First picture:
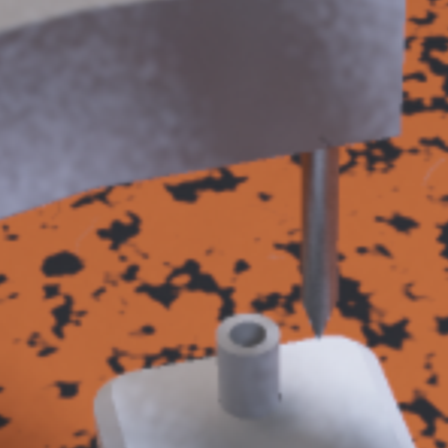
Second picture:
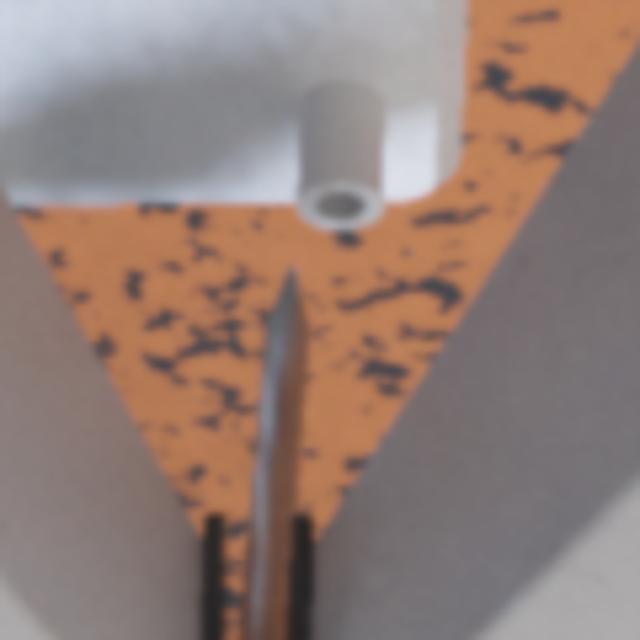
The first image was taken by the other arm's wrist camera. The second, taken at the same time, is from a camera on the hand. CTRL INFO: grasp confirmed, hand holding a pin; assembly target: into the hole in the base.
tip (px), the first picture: (318, 338)
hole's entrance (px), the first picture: (247, 334)
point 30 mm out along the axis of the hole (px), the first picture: (240, 70)
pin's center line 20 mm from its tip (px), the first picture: (320, 173)
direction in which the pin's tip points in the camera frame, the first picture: [0.06, 0.69, 0.72]
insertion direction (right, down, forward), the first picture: [0.07, 0.73, 0.69]
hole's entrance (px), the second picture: (340, 206)
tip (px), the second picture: (292, 266)
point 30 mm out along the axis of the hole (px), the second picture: (335, 604)
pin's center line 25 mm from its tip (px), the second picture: (267, 584)
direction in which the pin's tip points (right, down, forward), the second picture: [0.08, -0.93, 0.35]
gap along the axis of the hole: 1 mm
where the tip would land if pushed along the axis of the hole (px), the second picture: (292, 252)
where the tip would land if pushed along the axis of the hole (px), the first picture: (318, 347)

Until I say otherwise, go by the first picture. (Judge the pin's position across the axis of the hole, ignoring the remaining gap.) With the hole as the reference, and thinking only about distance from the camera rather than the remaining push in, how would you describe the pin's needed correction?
Further from the camera

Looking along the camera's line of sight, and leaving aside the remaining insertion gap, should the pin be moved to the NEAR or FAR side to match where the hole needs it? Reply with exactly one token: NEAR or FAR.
FAR

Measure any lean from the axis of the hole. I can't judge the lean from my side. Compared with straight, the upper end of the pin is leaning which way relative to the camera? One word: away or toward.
toward

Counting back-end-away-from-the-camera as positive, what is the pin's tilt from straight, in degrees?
-3 degrees
